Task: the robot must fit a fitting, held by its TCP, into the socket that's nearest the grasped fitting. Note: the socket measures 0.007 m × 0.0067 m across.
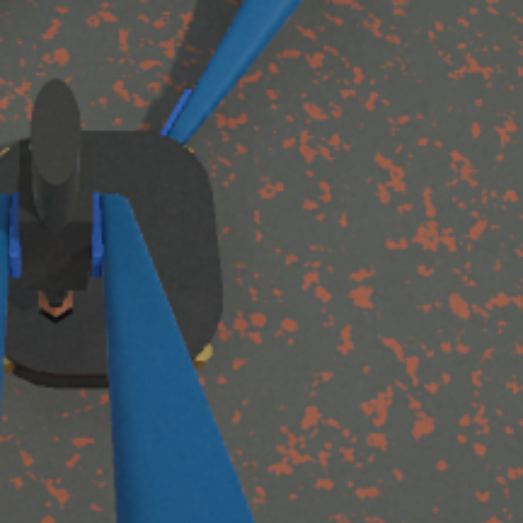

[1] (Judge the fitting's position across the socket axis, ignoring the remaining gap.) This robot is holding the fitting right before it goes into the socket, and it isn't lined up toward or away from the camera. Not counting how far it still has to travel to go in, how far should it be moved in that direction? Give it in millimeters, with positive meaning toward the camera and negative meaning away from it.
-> -4 mm
